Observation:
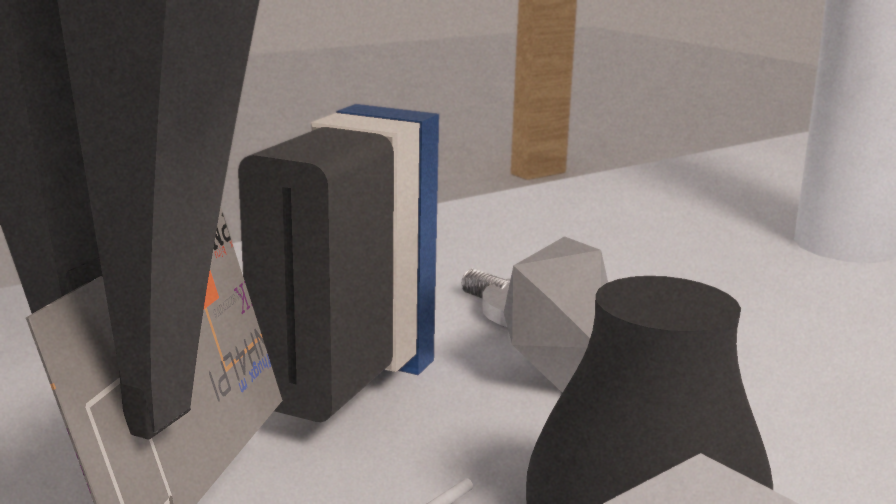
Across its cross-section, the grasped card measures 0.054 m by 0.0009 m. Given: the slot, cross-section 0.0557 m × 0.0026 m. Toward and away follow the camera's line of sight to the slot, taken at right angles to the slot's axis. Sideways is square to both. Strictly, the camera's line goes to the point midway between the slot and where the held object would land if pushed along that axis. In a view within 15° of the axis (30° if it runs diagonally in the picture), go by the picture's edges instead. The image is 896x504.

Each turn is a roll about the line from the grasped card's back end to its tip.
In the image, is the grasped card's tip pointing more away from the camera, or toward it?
away

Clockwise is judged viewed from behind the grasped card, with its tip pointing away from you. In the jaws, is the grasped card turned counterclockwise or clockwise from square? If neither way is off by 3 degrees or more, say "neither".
counterclockwise

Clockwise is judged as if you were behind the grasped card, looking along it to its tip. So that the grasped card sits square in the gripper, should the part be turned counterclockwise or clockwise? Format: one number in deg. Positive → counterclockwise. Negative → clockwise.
-18

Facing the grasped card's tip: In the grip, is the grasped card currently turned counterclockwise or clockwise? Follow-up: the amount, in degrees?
clockwise, 18 degrees
